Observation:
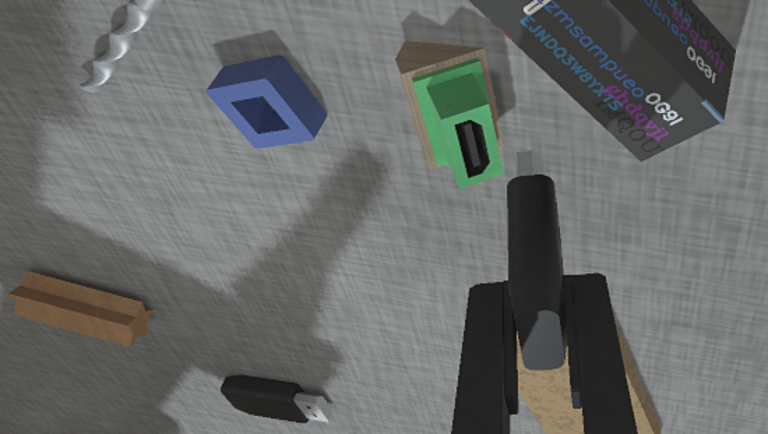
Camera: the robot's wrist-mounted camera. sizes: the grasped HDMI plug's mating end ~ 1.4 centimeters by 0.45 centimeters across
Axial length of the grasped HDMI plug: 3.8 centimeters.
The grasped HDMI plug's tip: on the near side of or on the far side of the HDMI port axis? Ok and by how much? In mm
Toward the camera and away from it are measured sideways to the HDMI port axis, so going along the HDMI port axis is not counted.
Far side, 2.5 mm

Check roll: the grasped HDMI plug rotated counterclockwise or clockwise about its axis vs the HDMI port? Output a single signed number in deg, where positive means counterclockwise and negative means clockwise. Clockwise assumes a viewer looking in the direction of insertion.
-1.4

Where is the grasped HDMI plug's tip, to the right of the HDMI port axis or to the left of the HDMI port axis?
Right

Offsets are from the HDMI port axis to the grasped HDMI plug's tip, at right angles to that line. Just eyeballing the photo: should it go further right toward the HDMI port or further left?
It should go further left.

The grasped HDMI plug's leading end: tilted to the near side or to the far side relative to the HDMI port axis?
Far side

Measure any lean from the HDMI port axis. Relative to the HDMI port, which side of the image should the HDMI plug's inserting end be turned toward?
Left

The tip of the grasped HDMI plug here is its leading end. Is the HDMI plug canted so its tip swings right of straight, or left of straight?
Right

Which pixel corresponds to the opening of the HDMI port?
(473, 148)

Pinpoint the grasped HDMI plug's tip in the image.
(533, 178)

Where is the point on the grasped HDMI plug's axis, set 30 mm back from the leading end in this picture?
(539, 303)

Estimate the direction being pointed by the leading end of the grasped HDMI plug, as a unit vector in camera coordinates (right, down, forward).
[-0.07, -0.75, 0.66]

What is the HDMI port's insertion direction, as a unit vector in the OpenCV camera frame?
[-0.38, -0.71, 0.59]

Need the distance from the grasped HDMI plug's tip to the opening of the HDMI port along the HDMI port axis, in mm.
11.5 mm

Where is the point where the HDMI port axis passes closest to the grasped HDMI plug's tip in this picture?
(493, 188)

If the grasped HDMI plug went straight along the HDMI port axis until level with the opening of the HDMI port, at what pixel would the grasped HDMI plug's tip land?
(512, 139)
